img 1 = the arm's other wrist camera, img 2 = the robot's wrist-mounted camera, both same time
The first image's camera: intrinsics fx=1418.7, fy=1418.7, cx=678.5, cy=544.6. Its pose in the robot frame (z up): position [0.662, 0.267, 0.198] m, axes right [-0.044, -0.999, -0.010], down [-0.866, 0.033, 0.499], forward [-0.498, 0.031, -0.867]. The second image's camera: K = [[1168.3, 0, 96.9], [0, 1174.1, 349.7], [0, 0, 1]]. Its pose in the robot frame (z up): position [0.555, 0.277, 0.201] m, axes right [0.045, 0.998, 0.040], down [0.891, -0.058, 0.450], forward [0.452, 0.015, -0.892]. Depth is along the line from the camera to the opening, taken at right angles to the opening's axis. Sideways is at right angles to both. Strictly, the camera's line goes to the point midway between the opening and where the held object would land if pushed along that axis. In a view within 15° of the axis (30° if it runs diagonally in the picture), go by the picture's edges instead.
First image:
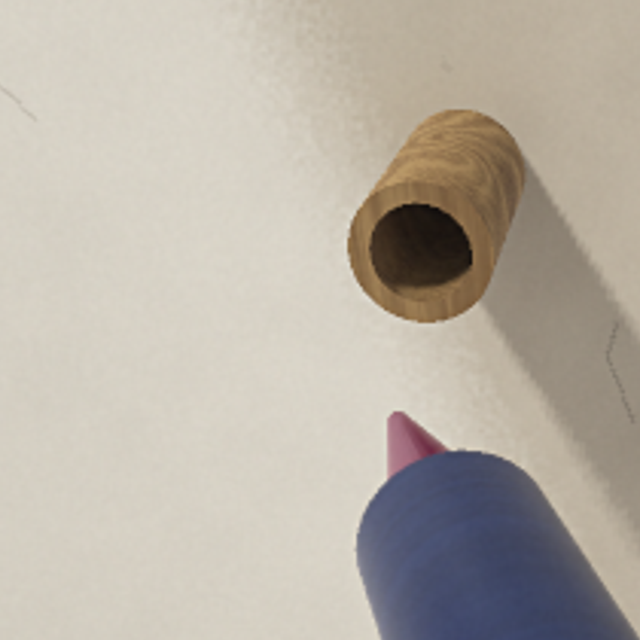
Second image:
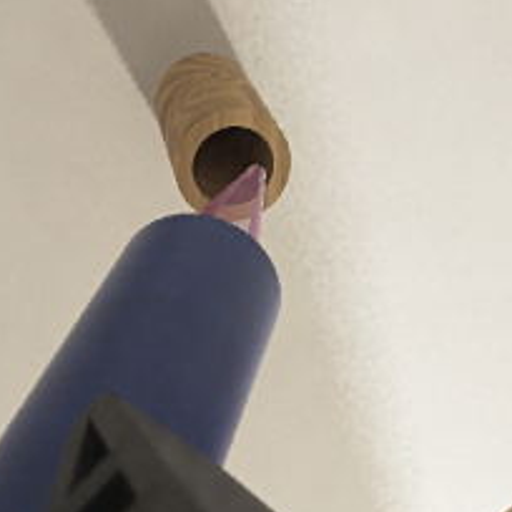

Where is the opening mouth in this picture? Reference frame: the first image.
[420, 253]
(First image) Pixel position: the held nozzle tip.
[398, 421]
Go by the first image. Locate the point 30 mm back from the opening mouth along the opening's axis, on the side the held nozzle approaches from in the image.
[370, 350]
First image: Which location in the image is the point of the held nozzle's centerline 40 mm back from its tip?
[478, 587]
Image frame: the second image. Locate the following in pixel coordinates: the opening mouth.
[233, 166]
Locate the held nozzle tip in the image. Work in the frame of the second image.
[256, 173]
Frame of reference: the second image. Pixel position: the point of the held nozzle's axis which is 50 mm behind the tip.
[148, 388]
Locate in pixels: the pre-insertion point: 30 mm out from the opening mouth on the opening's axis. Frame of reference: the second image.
[267, 241]
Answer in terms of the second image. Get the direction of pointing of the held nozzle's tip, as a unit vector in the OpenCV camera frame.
[0.30, -0.50, 0.81]
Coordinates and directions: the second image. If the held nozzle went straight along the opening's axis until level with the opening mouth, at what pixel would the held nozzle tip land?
[224, 110]
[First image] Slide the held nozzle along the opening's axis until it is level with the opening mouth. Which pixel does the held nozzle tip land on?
[441, 320]
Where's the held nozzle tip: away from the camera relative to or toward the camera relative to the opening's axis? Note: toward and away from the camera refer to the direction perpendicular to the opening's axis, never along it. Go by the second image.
toward
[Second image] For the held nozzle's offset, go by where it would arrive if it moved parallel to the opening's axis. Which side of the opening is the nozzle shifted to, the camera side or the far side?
The camera side, 8.2 mm.
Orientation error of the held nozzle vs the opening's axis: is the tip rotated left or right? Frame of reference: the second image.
right
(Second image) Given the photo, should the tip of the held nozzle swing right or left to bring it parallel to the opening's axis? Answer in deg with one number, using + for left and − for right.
+20
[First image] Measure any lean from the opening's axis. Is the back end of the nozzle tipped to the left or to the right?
right
